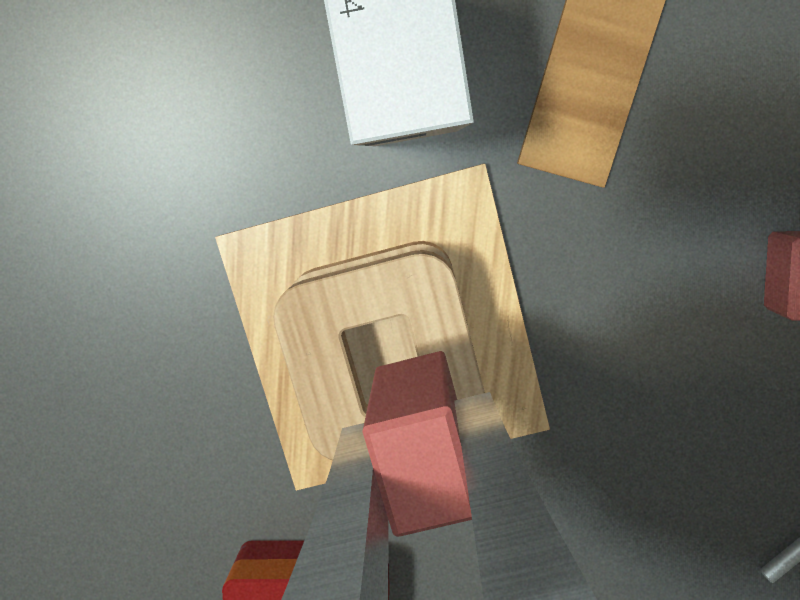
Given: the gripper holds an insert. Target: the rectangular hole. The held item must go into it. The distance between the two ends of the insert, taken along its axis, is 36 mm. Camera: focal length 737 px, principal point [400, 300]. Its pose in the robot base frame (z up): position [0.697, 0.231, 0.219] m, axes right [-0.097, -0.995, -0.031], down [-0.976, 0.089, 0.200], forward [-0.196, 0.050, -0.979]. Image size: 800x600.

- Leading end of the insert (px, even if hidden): [421, 402]
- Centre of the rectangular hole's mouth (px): [384, 366]
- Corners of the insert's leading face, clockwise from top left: [380, 369], [440, 354], [461, 434], [403, 448]
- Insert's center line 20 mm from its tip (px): [421, 438]
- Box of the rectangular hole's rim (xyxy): [339, 314, 429, 416]
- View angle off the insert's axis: 19.5°
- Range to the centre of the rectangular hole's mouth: 17.5 cm
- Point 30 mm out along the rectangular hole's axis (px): [376, 410]
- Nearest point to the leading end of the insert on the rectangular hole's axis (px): [380, 389]
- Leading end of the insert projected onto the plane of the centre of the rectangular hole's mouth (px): [421, 378]
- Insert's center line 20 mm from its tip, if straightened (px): [421, 438]

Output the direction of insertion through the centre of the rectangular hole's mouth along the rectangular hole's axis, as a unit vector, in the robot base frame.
[0.00, 0.00, -1.00]

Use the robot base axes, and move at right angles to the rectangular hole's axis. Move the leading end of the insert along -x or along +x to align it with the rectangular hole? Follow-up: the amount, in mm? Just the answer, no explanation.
3.7 mm +x

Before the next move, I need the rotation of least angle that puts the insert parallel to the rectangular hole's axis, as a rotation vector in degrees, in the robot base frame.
[0, 0, 0]

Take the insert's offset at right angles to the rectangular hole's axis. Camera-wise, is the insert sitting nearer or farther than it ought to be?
farther

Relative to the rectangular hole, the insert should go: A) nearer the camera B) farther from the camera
A

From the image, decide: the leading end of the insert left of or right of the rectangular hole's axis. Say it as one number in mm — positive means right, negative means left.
+9.0

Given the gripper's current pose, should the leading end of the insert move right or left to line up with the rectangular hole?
Left

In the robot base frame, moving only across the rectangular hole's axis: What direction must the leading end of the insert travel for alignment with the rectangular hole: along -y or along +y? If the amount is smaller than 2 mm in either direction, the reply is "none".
+y
